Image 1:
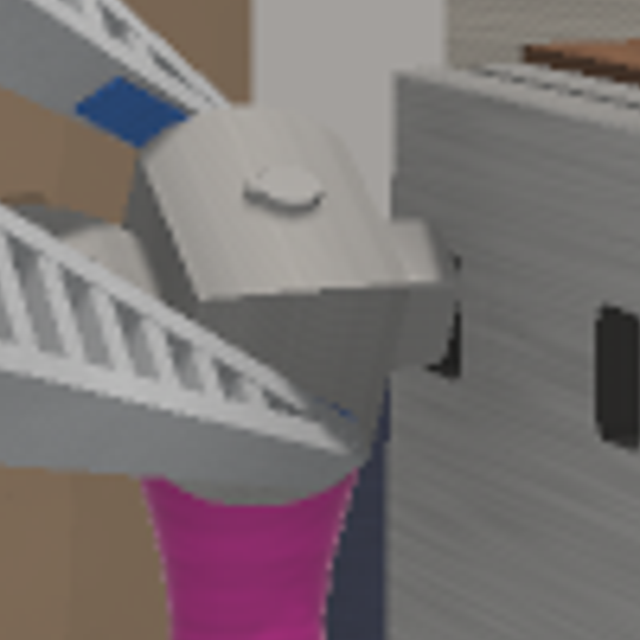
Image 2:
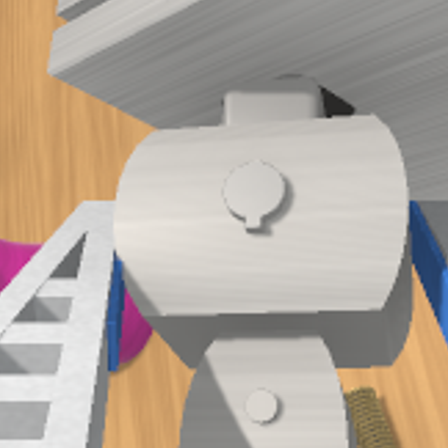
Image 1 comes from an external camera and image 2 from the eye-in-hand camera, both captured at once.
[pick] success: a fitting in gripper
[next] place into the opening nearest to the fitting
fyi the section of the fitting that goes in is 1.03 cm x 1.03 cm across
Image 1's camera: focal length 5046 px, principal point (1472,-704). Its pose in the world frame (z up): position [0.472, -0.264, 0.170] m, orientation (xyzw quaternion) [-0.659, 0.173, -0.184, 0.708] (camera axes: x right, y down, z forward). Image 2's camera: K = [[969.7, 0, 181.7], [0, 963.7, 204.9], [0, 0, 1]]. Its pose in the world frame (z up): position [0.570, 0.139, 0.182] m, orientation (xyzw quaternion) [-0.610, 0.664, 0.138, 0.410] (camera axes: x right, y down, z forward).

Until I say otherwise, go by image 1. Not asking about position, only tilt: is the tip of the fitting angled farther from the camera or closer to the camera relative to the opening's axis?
Farther
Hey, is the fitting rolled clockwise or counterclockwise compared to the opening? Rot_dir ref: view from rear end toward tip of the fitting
Clockwise
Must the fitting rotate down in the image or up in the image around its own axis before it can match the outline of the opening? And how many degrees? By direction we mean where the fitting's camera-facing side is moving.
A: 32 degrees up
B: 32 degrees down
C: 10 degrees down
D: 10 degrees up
A
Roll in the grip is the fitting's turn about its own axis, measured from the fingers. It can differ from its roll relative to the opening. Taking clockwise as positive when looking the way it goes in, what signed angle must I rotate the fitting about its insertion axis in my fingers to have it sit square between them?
13°
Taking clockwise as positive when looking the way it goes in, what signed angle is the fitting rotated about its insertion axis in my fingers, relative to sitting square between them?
-13°
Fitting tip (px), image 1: (438,290)
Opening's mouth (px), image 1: (442,313)
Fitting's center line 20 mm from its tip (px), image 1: (230,305)
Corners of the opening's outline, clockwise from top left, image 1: (423,244), (462,256), (461,383), (422,368)
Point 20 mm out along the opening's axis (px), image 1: (231,327)
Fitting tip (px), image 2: (276,102)
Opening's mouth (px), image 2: (288,107)
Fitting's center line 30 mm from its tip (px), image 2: (274,367)
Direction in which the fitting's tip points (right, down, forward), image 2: [0.05, -0.91, 0.41]
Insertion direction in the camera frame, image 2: [0.08, -0.92, 0.38]
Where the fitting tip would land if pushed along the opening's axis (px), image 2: (276,99)
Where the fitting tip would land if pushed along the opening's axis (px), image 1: (442,290)
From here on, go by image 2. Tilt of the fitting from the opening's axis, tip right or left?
Left
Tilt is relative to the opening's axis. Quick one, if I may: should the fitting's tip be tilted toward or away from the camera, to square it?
Toward
